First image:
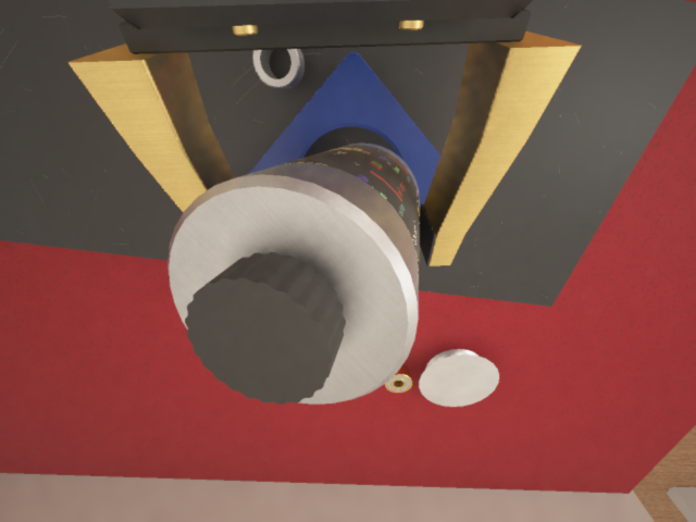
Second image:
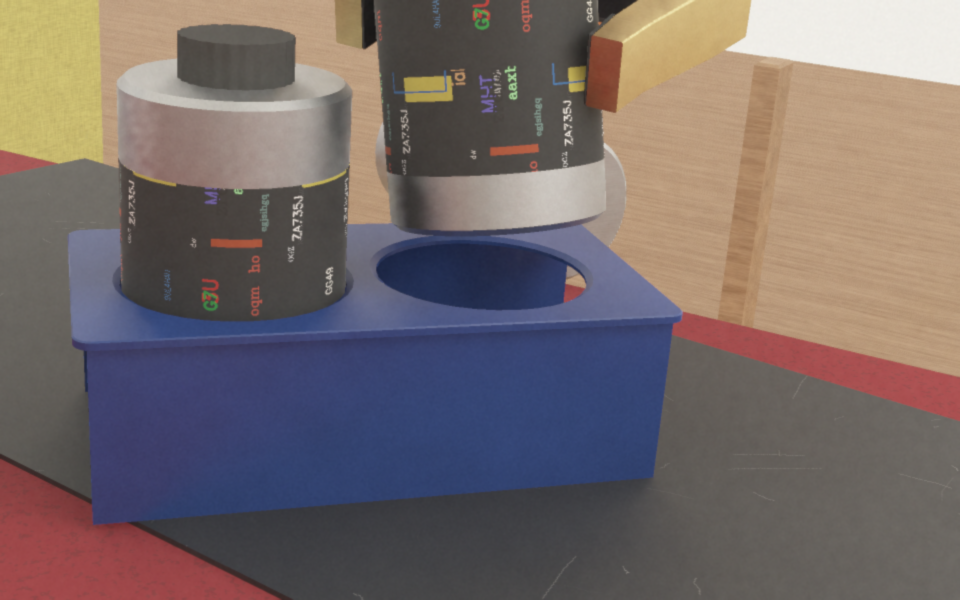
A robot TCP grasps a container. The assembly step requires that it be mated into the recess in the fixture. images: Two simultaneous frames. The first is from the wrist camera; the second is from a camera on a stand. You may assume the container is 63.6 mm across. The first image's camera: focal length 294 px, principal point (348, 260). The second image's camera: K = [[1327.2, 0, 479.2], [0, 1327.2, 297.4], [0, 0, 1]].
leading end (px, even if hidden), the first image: (362, 202)
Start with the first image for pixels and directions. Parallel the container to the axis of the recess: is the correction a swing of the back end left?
no
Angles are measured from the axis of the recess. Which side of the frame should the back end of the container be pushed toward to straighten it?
Right
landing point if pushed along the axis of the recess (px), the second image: (493, 279)
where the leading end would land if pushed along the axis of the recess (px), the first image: (362, 192)
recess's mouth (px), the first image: (350, 183)
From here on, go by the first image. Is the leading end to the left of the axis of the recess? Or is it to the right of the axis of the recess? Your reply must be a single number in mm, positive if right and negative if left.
+7.2
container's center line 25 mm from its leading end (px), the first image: (353, 214)
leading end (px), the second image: (498, 220)
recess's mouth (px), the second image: (481, 269)
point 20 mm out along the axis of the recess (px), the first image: (350, 193)
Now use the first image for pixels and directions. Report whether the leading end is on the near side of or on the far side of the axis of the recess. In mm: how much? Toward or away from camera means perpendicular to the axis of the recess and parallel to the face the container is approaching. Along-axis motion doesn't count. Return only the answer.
5.7 mm to the far side
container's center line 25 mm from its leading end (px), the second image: (493, 135)
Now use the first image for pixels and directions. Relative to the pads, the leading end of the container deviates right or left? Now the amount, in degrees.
15° right
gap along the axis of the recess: 18.7 mm
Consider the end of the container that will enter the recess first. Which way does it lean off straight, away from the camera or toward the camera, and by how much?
Away from the camera, 5°
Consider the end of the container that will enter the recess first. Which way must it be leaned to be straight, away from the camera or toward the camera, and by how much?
Toward the camera, 5°
